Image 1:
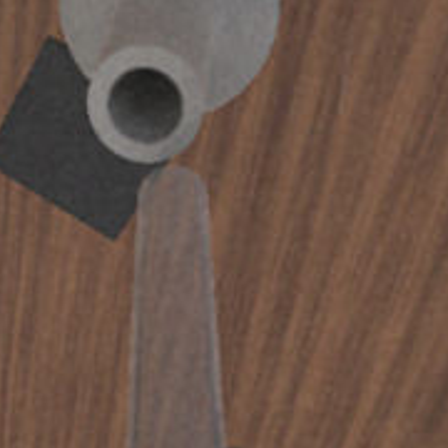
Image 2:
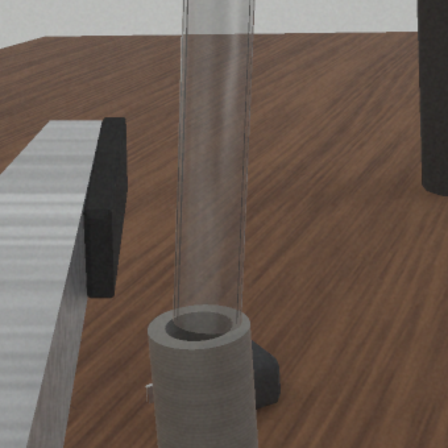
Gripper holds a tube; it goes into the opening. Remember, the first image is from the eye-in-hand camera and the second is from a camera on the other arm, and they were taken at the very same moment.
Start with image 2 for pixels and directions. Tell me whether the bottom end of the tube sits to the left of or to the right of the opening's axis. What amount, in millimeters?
1.4 mm right
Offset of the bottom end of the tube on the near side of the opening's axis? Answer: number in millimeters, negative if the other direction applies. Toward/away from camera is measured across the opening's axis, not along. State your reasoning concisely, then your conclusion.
Image 2: tip at (207, 320), opening at (198, 325)
Image 1: tip at (172, 199), opening at (145, 106)
Let g be the gap along the axis, d the offset away from image 2's camera, and s the offset to the right in image 2
s ≈ 1.4 mm
In image 2 it looks 0.7 mm out along the axis: 0.91 g + 0.42 d = 0.7
In image 1 it looks 11.1 mm out along the axis: 0.41 g - 0.79 d - 0.46 s = 11.1
Solving: g = 6.2 mm, d = -11.7 mm
Answer: 11.7
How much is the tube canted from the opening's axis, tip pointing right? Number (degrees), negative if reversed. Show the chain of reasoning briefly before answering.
Tip at (207, 320)
30 mm back along its center line: (214, 121)
If it were straight, that would be at (192, 124)
The difference has a component of 22.5 px right
At about 7.0 px/mm, that's 22.5 / 7.0 = 3.2 mm
Its tail end leans asin(3.2 / 30) = 6° that way, so its tip points left
Answer: -6
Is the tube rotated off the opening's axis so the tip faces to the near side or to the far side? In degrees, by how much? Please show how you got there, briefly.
If it were straight, the tube would be seen about 66° from end-on
It's seen about 69° from end-on
Its tail end leans 69 - 66 = 3° to the far side, so its tip points to the near side
Answer: 3° to the near side
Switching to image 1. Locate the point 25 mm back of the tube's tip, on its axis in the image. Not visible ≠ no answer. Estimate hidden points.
(173, 280)
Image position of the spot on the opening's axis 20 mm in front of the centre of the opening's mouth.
(129, 173)
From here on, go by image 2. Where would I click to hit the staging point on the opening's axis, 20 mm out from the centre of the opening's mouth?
(189, 207)
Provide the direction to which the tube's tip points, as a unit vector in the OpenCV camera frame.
[-0.03, 0.99, 0.15]
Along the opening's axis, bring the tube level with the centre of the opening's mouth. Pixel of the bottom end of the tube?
(210, 358)
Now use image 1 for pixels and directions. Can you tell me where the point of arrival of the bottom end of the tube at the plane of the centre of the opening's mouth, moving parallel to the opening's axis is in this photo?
(176, 179)
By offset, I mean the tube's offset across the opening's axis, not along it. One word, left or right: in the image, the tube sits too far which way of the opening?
right
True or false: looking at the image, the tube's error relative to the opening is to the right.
True
